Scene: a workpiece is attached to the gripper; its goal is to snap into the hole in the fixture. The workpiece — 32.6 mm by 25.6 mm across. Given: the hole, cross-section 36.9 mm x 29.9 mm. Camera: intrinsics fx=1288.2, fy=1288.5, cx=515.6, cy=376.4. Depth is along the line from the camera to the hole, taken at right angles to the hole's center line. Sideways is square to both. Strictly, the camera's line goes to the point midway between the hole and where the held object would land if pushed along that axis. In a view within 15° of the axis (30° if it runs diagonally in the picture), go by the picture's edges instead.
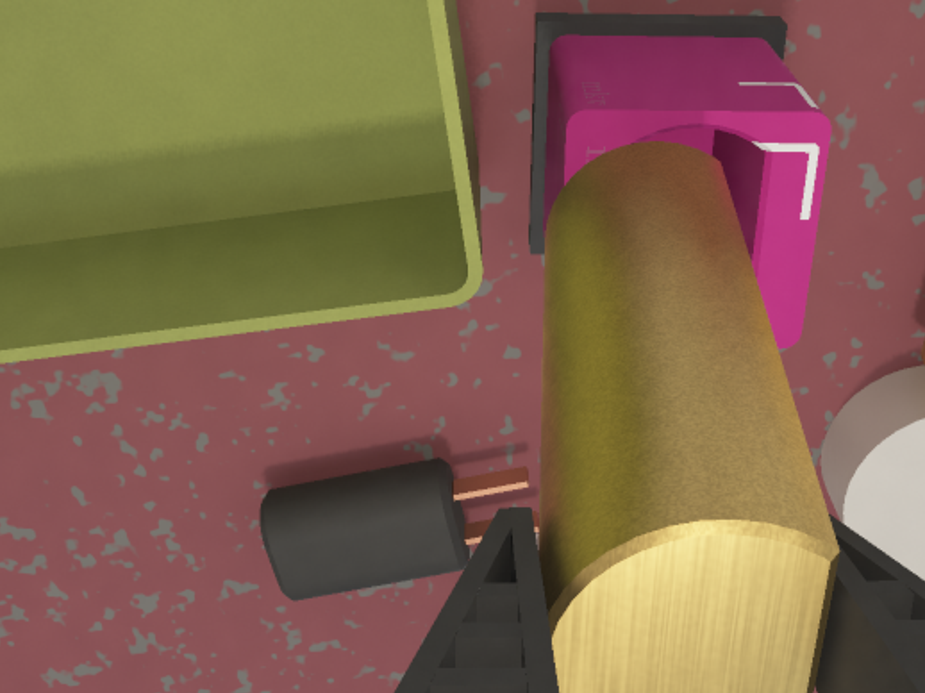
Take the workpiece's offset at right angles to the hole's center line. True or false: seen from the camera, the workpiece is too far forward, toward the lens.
True
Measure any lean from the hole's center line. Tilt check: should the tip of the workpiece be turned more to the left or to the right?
left
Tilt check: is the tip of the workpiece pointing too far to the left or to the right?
right
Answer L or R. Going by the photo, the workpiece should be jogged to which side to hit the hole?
R
